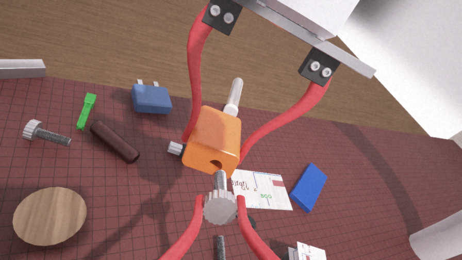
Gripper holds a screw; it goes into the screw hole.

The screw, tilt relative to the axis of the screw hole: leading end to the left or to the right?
Left

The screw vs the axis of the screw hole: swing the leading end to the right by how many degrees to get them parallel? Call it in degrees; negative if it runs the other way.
4

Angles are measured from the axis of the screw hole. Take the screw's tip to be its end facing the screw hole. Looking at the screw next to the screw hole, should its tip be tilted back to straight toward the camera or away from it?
Its tip should be tilted back toward the camera.

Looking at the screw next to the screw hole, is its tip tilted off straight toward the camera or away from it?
Its tip is tilted off away from the camera.

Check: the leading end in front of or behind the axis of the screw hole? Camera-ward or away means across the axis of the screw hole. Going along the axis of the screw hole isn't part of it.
Behind

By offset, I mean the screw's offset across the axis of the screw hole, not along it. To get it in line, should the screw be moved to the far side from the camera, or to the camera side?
To the camera side, 6.3 mm.

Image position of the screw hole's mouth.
[215, 165]

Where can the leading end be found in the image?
[220, 174]

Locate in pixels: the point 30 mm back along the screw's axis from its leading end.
[220, 203]

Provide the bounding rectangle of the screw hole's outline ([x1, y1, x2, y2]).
[207, 159, 222, 171]

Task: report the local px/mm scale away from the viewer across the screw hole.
1.2

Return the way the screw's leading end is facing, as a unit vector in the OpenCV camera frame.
[-0.03, -0.39, 0.92]

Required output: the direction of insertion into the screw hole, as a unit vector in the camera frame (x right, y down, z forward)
[0.06, -0.52, 0.85]

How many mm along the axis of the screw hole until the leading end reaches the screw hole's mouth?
0.8 mm

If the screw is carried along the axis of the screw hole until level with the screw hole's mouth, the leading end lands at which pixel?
[220, 173]

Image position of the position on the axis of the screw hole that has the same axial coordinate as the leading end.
[215, 166]
